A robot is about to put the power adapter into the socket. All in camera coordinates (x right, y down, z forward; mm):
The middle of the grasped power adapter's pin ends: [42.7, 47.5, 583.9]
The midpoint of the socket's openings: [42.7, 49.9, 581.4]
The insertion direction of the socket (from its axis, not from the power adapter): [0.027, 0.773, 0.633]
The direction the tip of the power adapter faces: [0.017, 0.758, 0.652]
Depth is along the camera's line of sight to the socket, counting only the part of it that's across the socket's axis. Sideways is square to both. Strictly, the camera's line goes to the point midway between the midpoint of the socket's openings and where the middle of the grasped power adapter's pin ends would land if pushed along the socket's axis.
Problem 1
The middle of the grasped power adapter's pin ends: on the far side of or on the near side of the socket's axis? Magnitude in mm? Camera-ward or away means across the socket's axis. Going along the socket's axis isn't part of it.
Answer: far side, 3.5 mm
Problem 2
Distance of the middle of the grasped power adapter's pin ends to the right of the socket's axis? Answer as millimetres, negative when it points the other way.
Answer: -0.2
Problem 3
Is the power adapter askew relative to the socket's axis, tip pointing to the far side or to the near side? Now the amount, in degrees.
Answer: far side, 1 deg
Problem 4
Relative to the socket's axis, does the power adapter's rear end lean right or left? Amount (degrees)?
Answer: right, 1 deg
